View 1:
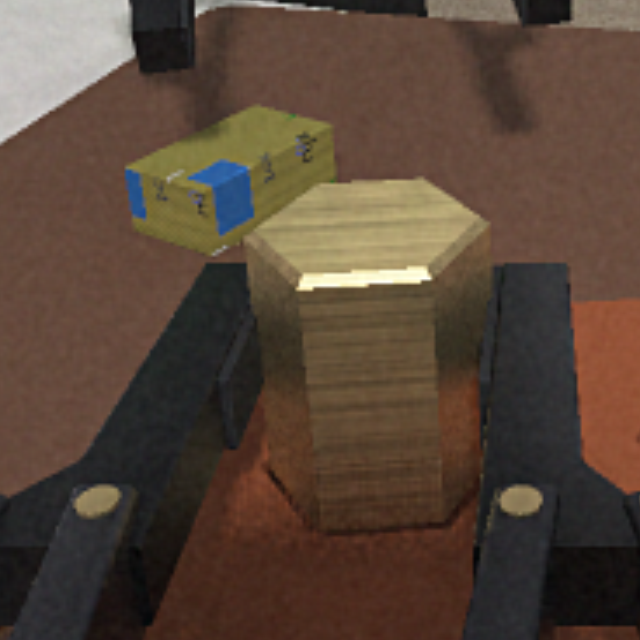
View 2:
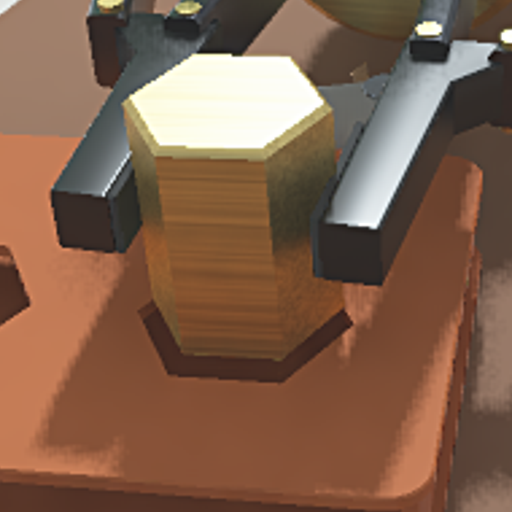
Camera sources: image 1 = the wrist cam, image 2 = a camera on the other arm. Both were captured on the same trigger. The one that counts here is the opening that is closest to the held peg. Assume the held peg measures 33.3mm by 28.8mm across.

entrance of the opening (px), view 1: (387, 456)
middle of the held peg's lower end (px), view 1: (385, 466)
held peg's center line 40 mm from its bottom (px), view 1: (368, 229)
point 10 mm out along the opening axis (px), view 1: (383, 402)
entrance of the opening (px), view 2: (244, 317)
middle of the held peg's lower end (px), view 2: (248, 307)
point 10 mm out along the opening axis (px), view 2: (239, 270)
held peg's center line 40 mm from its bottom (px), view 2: (226, 105)
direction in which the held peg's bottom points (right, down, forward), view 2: [0.04, 0.75, 0.66]
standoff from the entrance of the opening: 0.3 mm
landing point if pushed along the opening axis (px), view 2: (248, 308)
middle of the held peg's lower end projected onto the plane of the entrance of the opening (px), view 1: (385, 468)

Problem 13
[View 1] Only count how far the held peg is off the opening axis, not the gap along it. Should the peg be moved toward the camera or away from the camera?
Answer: away from the camera

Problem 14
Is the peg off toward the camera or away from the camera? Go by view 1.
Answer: toward the camera

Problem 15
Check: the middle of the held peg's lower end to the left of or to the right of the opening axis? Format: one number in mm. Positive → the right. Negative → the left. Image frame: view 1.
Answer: -0.4

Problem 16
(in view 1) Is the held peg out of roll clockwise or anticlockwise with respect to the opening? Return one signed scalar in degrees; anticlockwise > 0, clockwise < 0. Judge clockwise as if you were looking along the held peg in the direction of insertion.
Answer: 1.2

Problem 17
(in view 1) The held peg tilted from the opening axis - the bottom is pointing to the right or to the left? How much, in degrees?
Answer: left, 0.1 deg

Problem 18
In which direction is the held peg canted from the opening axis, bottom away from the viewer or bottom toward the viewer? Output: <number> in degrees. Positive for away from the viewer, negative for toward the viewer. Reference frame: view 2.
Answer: 0.6
